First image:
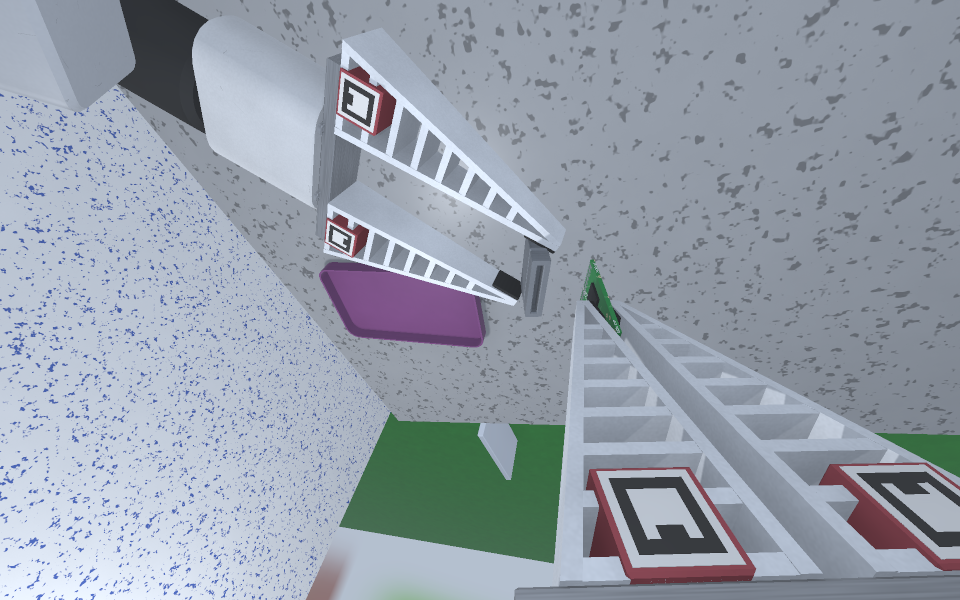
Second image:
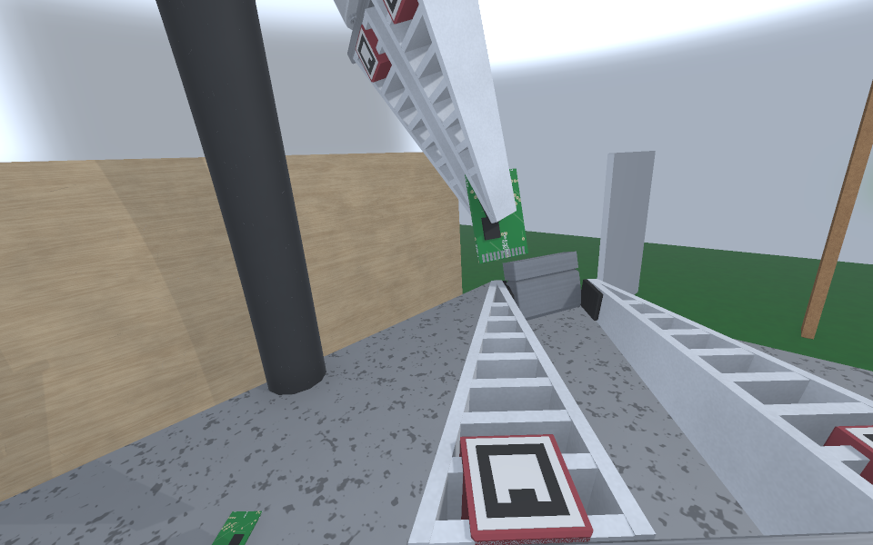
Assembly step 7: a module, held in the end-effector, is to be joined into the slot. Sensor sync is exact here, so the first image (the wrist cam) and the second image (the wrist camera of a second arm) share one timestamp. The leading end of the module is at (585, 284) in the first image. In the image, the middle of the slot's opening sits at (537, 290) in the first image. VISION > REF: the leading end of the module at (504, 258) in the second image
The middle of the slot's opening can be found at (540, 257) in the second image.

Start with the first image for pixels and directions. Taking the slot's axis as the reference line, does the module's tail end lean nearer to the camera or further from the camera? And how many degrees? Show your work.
If it were straight, the module would be seen about 44° from end-on
It's seen about 42° from end-on
Its tail end leans 44 - 42 = 2° nearer to the camera, so its tip points further from the camera
So: nearer, 2 degrees
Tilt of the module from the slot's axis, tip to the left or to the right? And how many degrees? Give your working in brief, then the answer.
Tip at (585, 284)
10 mm back along its center line: (590, 300)
If it were straight, that would be at (590, 300)
The difference has a component of 0.2 px to the left
At about 2.56 px/mm, that's 0.2 / 2.56 = 0.1 mm
Its tail end leans asin(0.1 / 10) = 1° that way, so its tip points to the right
So: right, 1 degree
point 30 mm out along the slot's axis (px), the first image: (547, 344)
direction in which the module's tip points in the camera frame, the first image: [0.00, -0.67, 0.74]
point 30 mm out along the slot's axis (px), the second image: (531, 184)
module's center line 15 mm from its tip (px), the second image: (499, 226)
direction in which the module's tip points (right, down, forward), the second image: [0.17, 0.98, 0.10]
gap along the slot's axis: 0.6 mm
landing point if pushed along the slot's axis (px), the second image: (504, 259)
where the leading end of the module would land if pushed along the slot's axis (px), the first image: (585, 283)
